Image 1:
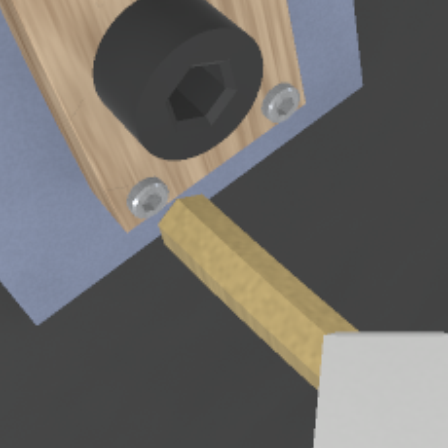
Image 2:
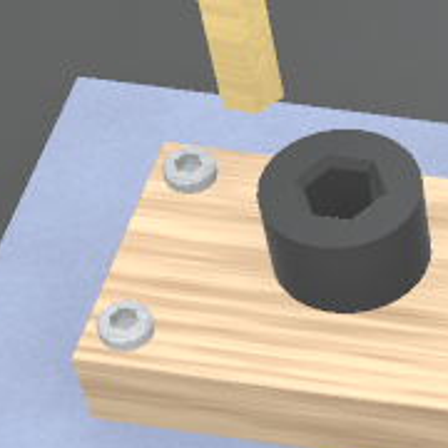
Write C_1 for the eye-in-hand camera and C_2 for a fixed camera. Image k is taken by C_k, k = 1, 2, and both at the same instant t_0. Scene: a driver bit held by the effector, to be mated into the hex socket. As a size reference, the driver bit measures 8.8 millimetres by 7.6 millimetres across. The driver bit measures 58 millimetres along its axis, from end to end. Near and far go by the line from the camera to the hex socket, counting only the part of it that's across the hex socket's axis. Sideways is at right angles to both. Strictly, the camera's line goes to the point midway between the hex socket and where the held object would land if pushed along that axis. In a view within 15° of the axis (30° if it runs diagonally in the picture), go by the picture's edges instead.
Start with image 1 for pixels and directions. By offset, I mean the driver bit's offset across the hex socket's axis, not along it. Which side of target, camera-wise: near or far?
Far.

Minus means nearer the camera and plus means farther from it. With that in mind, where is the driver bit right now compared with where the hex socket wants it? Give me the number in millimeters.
+10 mm

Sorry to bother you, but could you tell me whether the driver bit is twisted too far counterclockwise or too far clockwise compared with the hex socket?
Clockwise

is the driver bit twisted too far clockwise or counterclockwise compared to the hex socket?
clockwise

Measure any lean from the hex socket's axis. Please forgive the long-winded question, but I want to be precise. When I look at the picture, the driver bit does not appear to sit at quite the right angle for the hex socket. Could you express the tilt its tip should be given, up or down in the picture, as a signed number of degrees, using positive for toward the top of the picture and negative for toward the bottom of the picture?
+3°

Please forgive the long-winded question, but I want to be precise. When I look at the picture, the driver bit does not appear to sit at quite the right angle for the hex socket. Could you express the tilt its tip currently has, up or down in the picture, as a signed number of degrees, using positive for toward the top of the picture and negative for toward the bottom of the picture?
-3°

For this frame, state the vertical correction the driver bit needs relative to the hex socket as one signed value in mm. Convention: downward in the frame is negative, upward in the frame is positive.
+14 mm

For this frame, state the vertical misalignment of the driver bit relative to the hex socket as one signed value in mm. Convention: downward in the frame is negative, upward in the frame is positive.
-14 mm

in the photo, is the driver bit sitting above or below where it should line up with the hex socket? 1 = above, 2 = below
2
